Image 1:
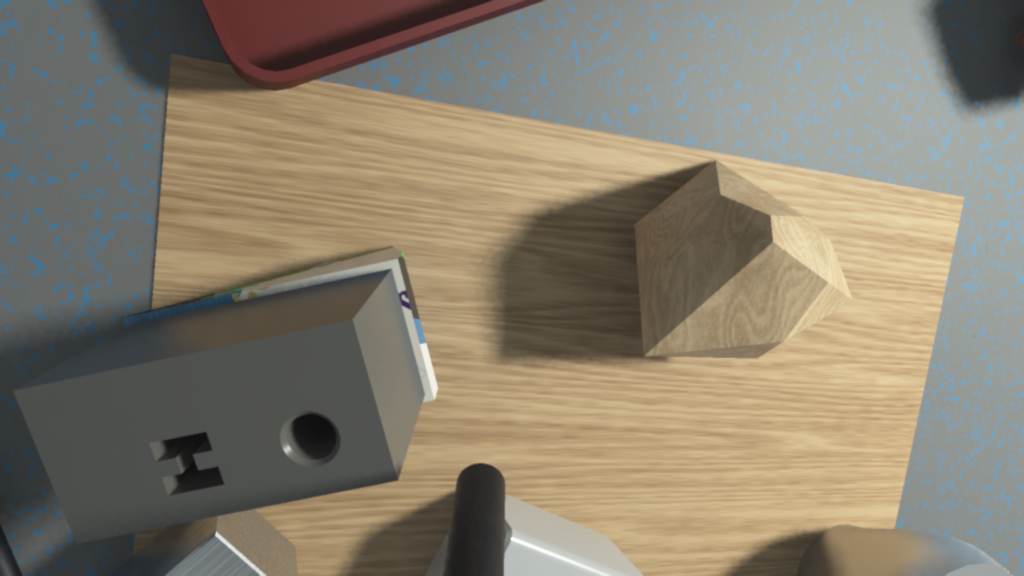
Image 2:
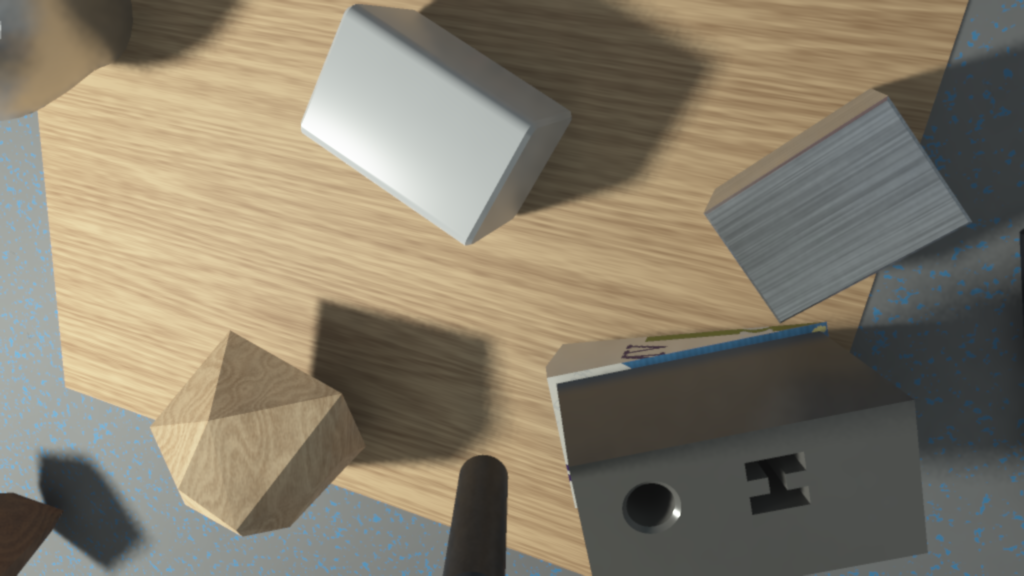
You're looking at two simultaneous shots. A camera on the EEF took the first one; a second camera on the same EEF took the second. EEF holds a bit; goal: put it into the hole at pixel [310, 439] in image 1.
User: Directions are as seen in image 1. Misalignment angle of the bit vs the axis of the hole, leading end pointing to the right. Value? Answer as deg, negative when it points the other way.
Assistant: 0
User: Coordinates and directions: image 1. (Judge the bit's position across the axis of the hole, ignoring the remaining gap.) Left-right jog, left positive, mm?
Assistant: 36 mm
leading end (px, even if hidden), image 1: (481, 482)
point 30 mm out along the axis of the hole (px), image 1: (260, 519)
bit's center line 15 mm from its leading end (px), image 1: (477, 523)
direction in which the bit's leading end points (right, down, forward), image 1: [0.00, -0.25, 0.97]
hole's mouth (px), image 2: (651, 507)
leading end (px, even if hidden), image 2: (483, 474)
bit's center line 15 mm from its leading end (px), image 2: (480, 514)
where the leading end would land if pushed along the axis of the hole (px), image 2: (484, 469)
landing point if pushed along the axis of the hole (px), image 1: (481, 477)
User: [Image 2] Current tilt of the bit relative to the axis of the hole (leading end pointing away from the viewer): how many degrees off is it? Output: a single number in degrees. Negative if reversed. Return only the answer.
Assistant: 0
